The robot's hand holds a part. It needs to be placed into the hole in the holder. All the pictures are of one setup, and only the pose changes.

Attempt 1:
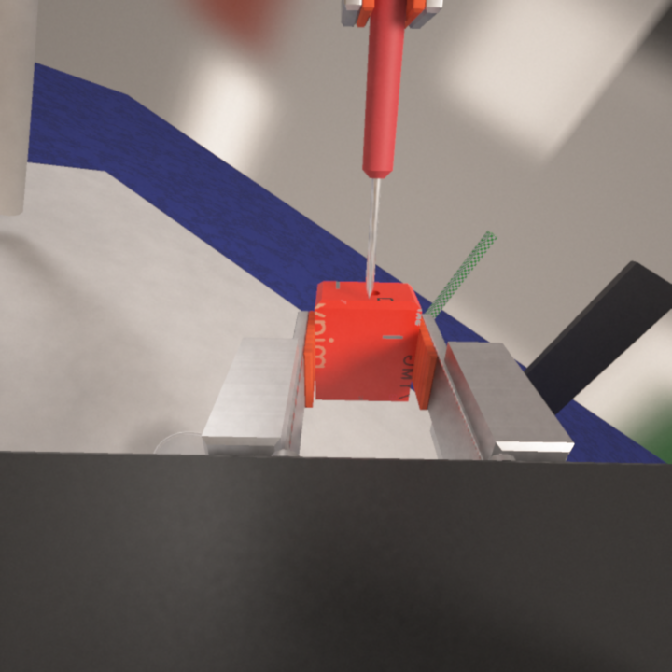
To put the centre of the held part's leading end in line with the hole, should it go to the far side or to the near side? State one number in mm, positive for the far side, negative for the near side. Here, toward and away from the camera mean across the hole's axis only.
4.8
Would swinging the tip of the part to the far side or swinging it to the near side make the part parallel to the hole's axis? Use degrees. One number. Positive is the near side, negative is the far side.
-2.9
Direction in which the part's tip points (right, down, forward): [-0.02, 0.89, 0.45]
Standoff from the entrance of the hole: 0.2 mm

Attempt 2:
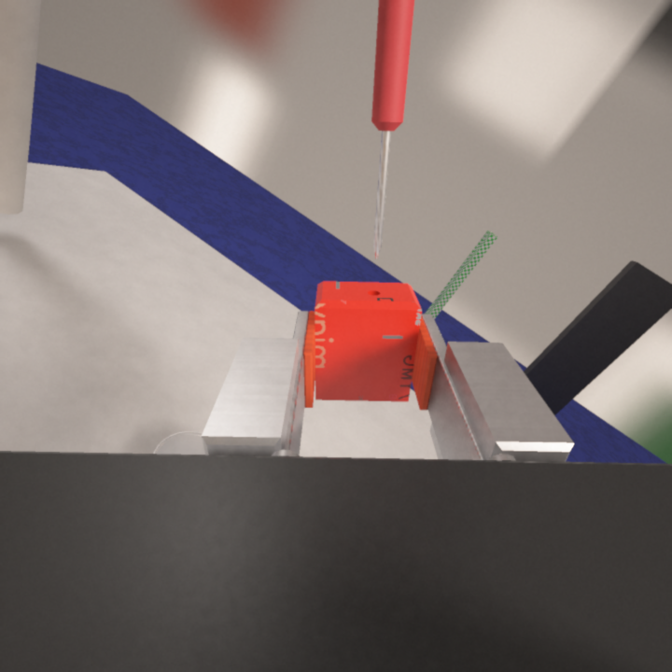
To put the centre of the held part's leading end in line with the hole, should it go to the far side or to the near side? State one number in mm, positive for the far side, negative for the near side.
0.0
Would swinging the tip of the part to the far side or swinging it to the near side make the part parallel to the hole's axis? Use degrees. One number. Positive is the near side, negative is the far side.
0.0
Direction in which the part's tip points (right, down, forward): [-0.02, 0.87, 0.49]
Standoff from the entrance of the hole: 10.6 mm

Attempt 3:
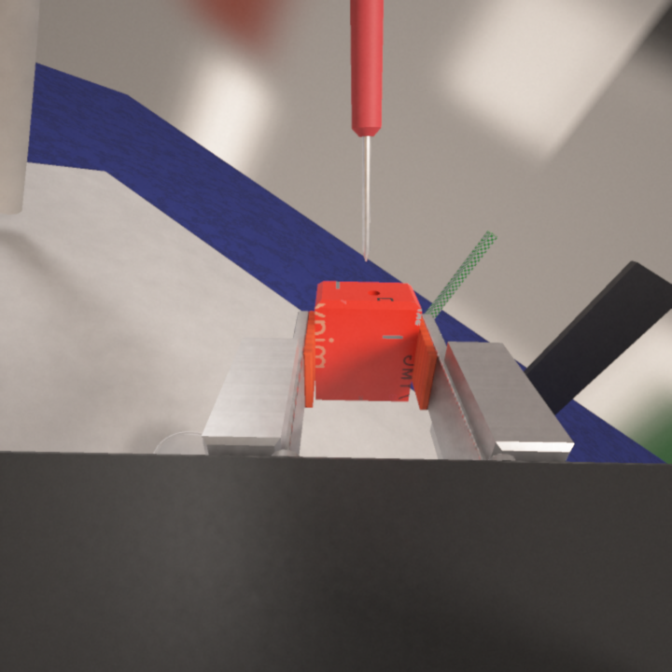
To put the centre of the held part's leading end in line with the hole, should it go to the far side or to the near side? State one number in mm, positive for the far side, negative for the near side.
-1.4
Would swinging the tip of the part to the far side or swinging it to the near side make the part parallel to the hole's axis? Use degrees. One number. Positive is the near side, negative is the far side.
-4.5
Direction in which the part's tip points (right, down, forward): [0.03, 0.91, 0.42]
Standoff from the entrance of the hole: 9.2 mm

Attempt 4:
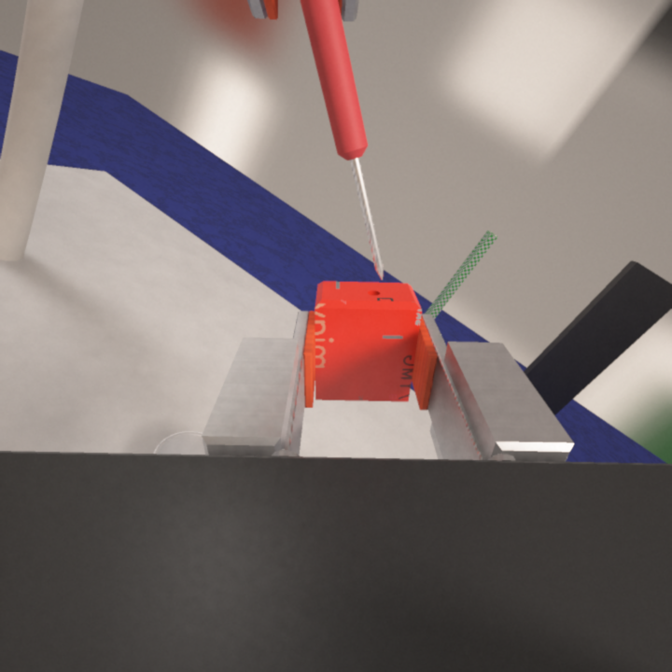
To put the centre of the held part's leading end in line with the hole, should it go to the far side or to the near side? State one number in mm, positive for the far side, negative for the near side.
4.0
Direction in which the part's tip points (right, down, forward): [0.26, 0.85, 0.45]
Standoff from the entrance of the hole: 5.9 mm

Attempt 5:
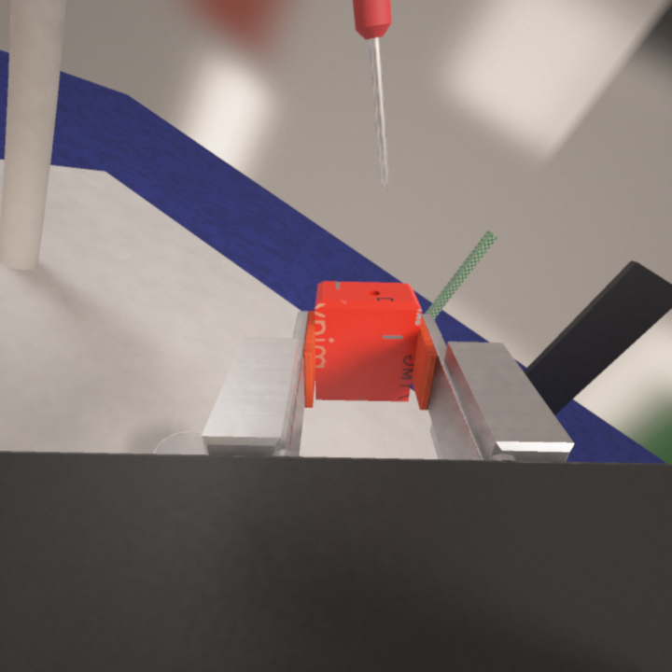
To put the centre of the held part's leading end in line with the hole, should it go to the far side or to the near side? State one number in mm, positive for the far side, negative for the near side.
0.2
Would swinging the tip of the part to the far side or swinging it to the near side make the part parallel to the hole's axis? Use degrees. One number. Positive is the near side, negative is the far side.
8.3
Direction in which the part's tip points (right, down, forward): [0.15, 0.79, 0.59]
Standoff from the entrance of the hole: 28.6 mm
